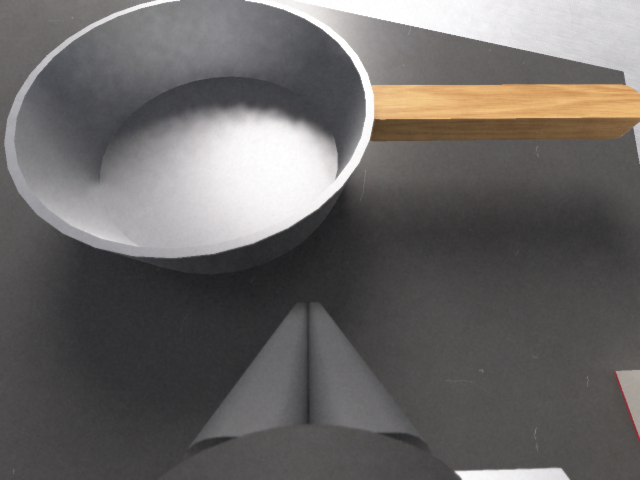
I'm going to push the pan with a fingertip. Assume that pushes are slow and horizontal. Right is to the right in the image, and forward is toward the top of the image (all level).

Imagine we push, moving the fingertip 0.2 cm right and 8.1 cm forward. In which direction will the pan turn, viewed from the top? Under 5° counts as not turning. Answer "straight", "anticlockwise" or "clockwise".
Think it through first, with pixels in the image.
The push goes from [308, 320] to [314, 157].
In the image, it goes mostly up.
The center of mass is at [236, 141].
The push's line passes right of the center of mass.
Pushing up, right of the center of mass, turns it counterclockwise.
Answer: anticlockwise

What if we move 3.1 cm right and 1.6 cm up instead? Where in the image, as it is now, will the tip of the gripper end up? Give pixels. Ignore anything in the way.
[394, 312]
